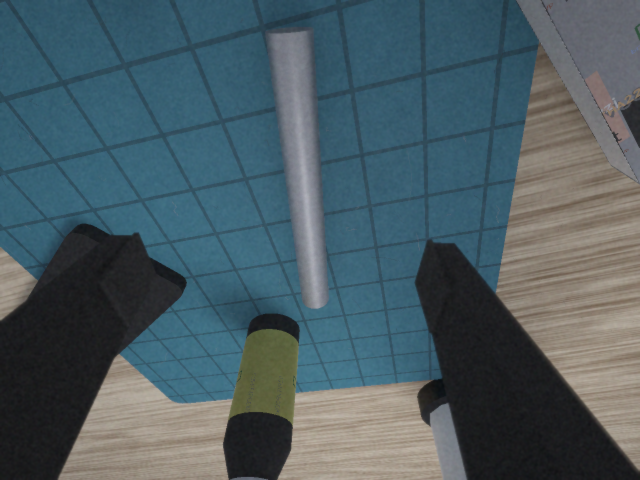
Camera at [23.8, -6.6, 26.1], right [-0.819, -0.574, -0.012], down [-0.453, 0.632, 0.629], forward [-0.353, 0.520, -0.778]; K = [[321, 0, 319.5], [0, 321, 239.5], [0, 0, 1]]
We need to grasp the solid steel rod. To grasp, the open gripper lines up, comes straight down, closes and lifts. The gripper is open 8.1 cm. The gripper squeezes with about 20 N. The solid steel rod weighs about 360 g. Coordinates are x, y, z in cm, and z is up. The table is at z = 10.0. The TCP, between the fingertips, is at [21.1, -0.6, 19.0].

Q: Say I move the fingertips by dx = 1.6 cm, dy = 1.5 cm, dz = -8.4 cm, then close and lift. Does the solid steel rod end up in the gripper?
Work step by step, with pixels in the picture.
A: Open fingertips: [178, 150] and [337, 154]
Their height above the table: 0.6 cm
Way in: clear.
The fingers overlap it by 1.3 cm from their tips.
Width at the pads: 2.2 cm
Once gripped, the pads press on it head-on.
Weight: about 360 g
Center of mass: [306, 201], 2.7 cm horizontally from the middle of where it's gripped
The pads can hold that.
Answer: Yes.

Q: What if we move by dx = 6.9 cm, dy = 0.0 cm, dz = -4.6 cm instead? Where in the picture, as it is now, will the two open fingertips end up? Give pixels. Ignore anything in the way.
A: [0, 74] and [243, 80]

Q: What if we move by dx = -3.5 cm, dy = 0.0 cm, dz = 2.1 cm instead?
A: [240, 356] and [522, 362]

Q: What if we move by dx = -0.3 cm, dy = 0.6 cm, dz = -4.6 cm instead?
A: [198, 194] and [389, 199]

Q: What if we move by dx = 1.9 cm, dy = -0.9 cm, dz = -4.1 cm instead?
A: [152, 143] and [374, 148]

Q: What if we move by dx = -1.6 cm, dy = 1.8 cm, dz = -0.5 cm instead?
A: [185, 295] and [410, 300]

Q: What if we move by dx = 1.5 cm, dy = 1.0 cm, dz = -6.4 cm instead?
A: [170, 160] and [349, 165]
